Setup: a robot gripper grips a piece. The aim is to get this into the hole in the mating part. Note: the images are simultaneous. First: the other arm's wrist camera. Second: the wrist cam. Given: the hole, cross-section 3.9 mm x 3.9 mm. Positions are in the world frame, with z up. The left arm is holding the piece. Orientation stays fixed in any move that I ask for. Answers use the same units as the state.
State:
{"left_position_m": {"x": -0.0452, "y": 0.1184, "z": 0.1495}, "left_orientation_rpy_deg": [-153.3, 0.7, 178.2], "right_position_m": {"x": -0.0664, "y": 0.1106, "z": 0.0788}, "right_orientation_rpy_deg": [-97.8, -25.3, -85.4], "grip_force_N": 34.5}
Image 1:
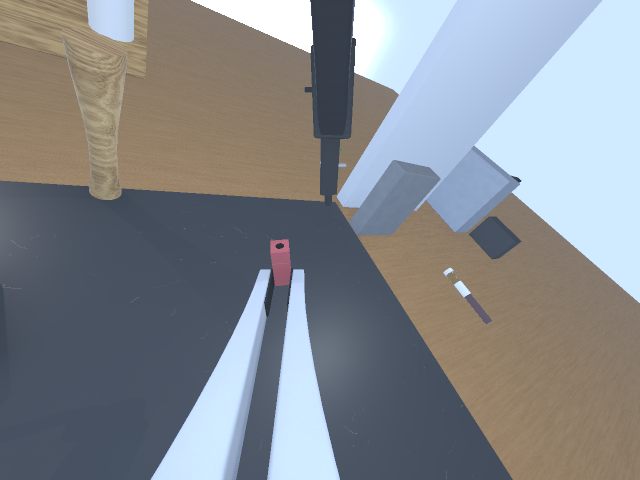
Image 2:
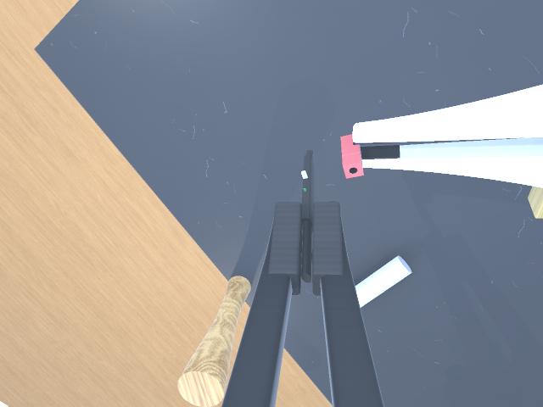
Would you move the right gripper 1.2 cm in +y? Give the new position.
{"x": -0.0664, "y": 0.1226, "z": 0.0788}
